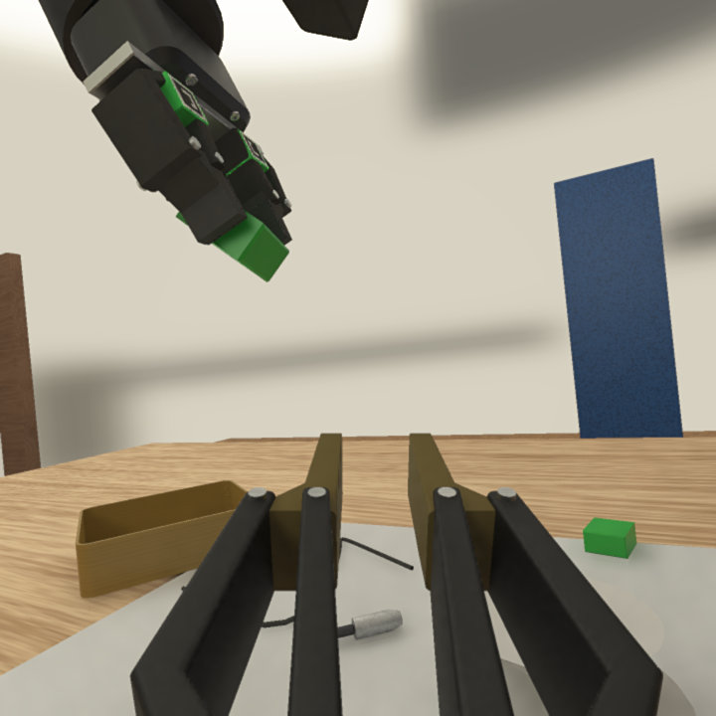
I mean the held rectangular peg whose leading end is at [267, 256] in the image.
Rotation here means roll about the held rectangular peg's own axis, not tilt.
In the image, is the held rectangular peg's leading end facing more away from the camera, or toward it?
toward
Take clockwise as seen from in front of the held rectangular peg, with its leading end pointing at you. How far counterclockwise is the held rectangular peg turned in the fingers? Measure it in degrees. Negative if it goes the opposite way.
-11
